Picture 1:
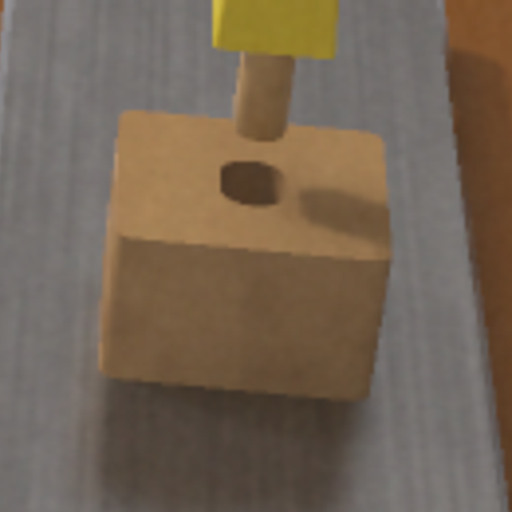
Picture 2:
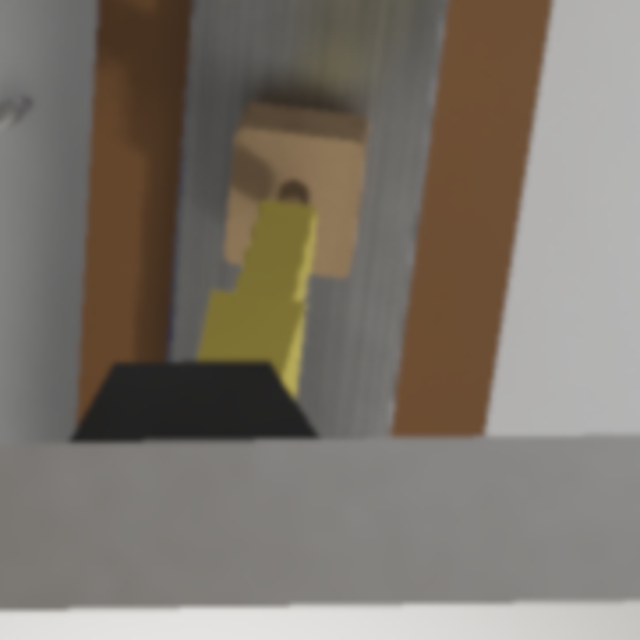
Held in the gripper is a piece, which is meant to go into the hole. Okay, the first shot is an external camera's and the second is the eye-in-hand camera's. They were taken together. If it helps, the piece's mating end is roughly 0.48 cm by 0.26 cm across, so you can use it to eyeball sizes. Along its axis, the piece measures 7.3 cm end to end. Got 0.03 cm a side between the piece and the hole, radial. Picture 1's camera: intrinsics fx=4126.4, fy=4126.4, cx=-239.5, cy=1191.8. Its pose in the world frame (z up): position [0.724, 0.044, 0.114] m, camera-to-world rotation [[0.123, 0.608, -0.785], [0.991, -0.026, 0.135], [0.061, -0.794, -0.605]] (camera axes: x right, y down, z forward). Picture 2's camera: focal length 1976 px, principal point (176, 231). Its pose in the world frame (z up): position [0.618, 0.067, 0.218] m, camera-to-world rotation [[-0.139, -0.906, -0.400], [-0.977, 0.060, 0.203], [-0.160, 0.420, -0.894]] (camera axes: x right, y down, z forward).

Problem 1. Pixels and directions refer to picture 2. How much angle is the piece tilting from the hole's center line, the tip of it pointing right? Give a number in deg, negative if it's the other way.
0
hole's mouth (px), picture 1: (252, 183)
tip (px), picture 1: (259, 123)
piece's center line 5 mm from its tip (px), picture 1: (273, 24)
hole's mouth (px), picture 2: (292, 203)
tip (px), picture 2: (290, 216)
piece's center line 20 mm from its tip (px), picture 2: (267, 304)
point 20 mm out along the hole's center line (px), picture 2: (270, 289)
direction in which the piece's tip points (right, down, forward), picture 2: [0.16, -0.42, 0.89]
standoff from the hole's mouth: 3.1 mm
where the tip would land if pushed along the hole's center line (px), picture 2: (293, 204)
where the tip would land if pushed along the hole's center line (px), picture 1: (250, 183)
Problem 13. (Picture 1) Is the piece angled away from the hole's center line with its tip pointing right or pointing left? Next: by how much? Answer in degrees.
0°
